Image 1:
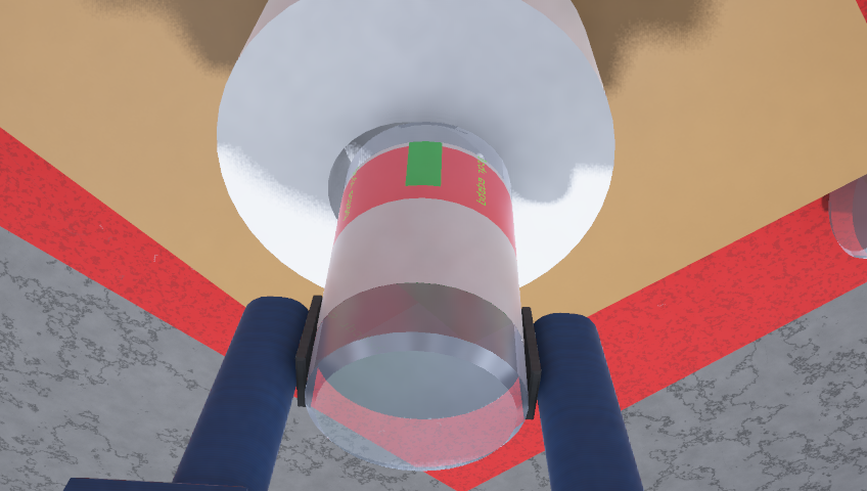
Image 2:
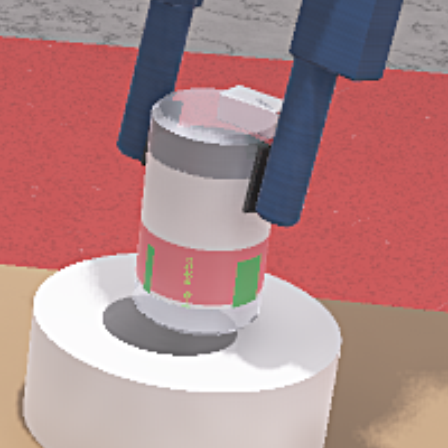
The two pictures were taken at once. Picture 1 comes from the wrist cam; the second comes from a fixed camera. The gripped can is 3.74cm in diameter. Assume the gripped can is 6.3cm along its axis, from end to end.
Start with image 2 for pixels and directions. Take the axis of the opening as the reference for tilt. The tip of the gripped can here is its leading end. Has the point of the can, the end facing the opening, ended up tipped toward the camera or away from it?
Away from it
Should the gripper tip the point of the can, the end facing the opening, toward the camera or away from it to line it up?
Toward the camera
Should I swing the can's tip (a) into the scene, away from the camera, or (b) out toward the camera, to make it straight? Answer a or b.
b
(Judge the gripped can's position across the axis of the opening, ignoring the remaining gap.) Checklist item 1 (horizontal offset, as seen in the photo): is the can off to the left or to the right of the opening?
Right
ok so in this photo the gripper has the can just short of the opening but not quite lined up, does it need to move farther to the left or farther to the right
farther to the left
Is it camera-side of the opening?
No.
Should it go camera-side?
Yes.
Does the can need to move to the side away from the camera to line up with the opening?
No
